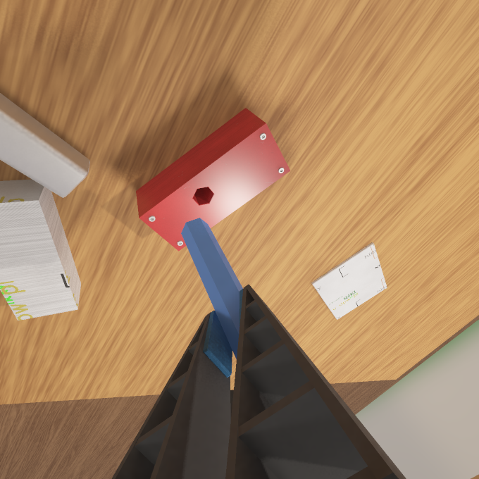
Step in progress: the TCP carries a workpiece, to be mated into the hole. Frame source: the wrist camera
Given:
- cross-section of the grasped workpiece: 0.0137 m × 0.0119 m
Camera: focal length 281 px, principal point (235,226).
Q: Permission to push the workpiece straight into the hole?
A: Not yet. Tilt the workpiece's tail end 4° to the left and 9° nearer to the camera, pivoting on its tip. Twist it 4° clockwise, as seen from its tail end. Shift the workpiece 11.4 mm to the right and 14.1 mm further from the camera. Then push it straight in.
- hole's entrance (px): (203,196)
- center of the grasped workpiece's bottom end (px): (194,228)
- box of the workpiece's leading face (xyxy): [181, 217, 207, 238]
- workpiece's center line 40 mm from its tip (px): (227,295)
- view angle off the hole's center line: 33°
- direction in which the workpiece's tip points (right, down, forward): [-0.42, -0.65, 0.63]
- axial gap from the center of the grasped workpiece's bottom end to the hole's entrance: 44.7 mm
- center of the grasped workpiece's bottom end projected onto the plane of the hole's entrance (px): (178,185)
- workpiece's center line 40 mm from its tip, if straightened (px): (217,290)
